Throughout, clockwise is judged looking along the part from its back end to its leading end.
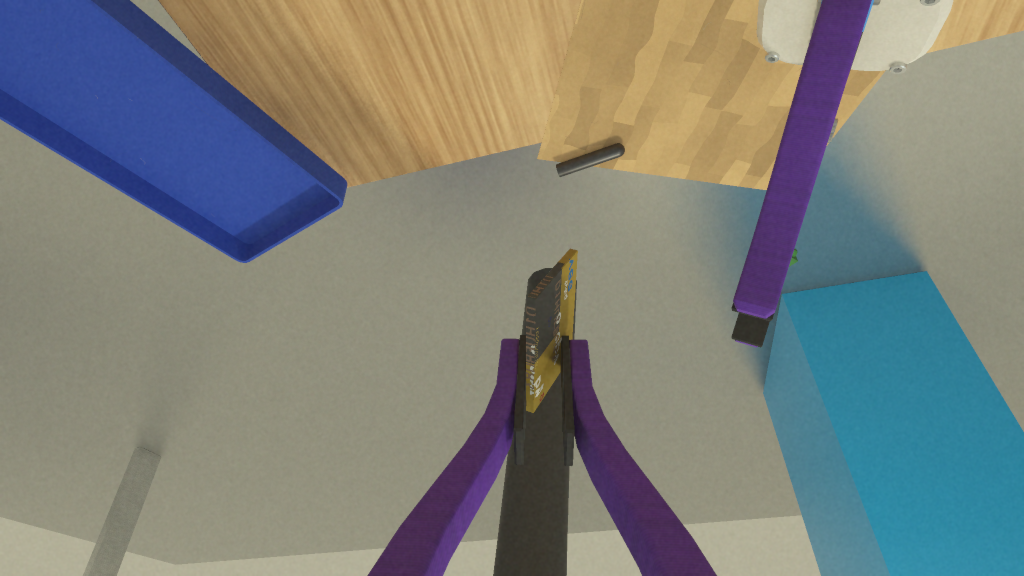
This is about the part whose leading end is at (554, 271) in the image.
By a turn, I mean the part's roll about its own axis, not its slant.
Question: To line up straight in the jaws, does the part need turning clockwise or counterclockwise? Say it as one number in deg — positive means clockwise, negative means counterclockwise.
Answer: 23.7
